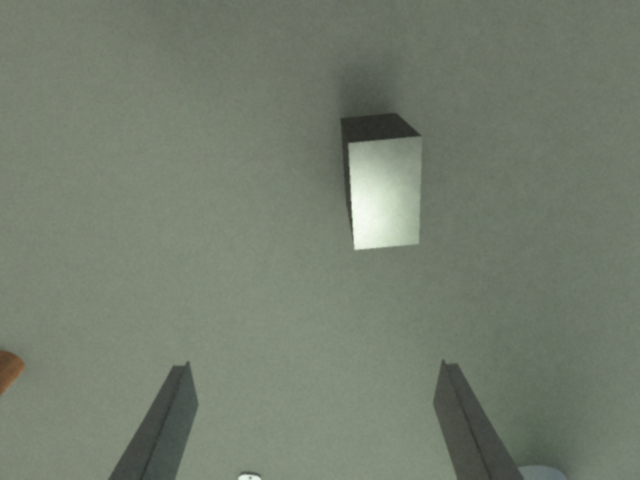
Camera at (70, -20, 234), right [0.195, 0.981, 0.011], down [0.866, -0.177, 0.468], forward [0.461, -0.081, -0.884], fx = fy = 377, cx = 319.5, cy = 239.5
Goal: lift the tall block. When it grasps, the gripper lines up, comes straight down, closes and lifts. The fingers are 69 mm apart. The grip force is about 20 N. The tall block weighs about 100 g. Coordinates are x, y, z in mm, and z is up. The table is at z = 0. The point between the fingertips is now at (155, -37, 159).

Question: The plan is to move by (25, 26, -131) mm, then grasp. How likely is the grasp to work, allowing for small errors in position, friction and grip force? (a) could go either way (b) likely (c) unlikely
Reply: a
